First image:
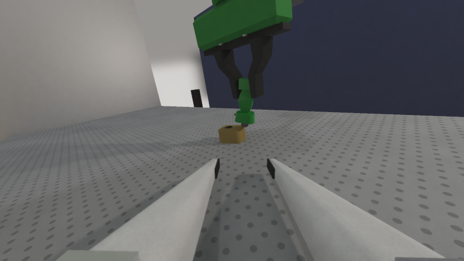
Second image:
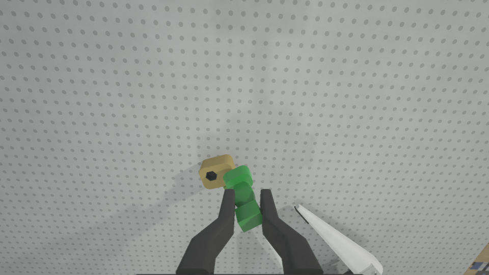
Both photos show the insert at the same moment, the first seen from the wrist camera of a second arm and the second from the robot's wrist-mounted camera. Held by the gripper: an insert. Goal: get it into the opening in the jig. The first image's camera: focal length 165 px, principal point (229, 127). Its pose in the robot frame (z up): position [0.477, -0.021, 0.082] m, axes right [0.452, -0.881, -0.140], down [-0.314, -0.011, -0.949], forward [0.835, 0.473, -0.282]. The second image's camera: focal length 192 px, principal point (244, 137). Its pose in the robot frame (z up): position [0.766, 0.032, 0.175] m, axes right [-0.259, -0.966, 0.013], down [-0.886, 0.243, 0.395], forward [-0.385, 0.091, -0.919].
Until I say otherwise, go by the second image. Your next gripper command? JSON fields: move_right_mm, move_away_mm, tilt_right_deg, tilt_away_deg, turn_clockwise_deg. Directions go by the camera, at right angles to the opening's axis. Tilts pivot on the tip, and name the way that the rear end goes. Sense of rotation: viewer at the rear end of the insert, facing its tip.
{"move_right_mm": -22.8, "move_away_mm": 9.7, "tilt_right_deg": -11, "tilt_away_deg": 2, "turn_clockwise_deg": 7}
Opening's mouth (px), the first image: (228, 127)
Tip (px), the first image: (244, 125)
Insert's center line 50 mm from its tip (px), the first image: (246, 87)
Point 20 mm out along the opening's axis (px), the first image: (226, 113)
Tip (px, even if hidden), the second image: (236, 172)
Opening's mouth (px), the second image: (211, 176)
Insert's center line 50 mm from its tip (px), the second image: (248, 210)
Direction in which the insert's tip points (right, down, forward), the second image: [-0.21, -0.39, 0.90]
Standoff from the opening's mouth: 2.3 mm
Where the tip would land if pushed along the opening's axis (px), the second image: (236, 170)
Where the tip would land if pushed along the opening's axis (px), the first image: (244, 127)

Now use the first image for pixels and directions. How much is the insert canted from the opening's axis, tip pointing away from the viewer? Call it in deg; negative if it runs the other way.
8

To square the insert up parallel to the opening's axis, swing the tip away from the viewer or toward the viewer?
Toward
